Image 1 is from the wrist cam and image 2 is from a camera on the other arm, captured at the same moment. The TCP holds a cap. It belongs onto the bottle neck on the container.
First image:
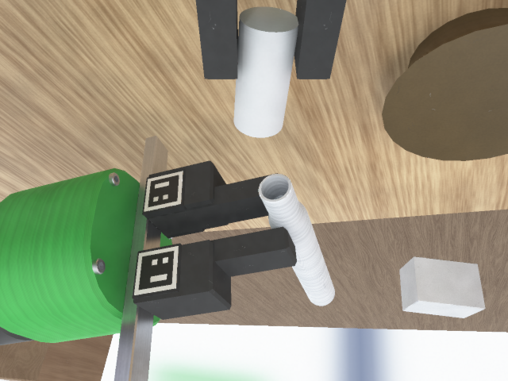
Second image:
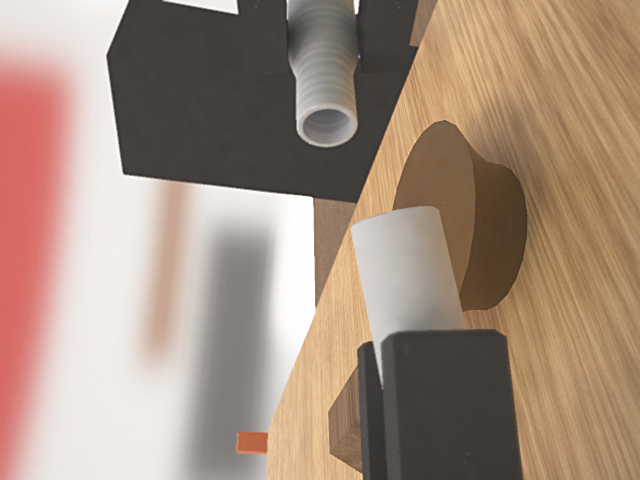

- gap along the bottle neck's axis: 19 mm
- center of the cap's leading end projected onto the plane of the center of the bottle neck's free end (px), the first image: (274, 162)
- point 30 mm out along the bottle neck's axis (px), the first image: (246, 124)

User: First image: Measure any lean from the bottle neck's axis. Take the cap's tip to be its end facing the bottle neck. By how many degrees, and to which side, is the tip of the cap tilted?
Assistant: 22.8° to the left

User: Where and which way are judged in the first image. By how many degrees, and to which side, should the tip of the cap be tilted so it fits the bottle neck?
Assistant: 22.8° to the right
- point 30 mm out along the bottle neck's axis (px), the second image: (334, 277)
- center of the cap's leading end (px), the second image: (393, 218)
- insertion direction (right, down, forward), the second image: [-0.03, -0.85, 0.52]
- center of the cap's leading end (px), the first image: (258, 123)

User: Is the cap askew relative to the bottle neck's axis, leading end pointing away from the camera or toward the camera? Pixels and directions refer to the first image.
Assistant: toward

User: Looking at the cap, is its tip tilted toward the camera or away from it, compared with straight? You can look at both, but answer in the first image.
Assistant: toward
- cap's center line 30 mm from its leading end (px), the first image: (269, 19)
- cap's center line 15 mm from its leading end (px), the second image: (414, 311)

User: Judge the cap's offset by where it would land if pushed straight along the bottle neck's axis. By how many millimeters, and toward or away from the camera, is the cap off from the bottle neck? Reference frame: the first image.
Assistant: 10 mm away from the camera.
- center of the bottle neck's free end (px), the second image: (327, 127)
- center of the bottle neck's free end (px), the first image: (274, 187)
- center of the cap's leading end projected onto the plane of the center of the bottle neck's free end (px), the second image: (382, 129)
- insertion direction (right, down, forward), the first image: [0.28, 0.53, 0.80]
